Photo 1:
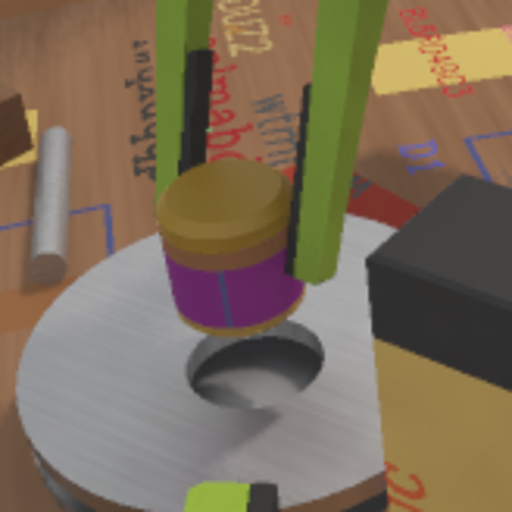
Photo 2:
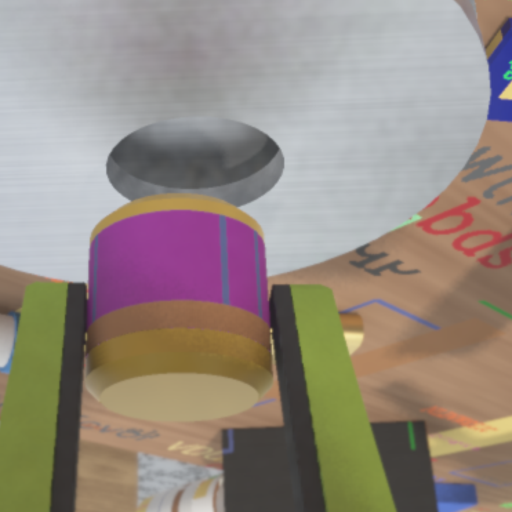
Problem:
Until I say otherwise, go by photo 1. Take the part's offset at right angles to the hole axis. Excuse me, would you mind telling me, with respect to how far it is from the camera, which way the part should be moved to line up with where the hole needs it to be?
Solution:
Nearer the camera

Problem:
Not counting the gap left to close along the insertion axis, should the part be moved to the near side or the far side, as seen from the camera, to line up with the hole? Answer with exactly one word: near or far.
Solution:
near

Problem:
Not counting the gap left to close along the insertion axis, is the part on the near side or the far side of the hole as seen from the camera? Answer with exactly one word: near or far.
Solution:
far
